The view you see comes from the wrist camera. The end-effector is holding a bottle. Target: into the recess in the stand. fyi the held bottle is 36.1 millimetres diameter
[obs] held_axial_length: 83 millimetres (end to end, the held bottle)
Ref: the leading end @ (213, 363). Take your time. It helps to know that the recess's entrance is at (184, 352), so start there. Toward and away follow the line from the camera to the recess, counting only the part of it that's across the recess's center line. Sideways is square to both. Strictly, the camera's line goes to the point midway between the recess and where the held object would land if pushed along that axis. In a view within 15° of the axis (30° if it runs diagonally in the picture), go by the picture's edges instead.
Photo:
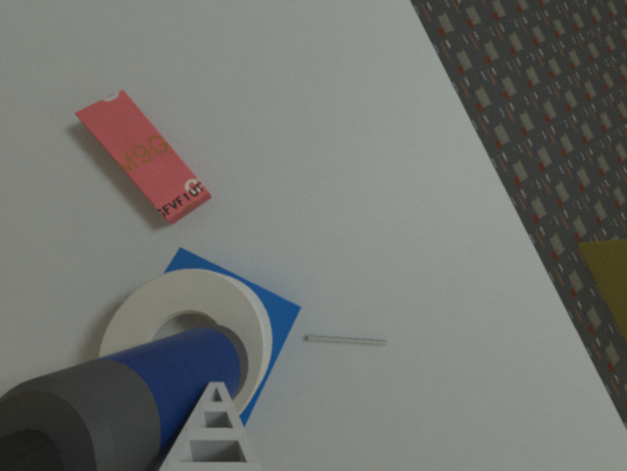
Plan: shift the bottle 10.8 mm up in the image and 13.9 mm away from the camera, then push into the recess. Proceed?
Not yet. Swing the bottle's back end 10° towards the camera, pivoting on its leading end. Then make that move, and push it straight in.

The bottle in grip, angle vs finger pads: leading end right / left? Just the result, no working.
right
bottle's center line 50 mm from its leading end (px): (119, 421)
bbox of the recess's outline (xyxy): [145, 313, 222, 395]
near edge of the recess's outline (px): (219, 334)
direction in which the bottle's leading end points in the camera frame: [0.14, 0.17, 0.98]
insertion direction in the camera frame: [-0.02, 0.25, 0.97]
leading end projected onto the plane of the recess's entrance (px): (218, 360)
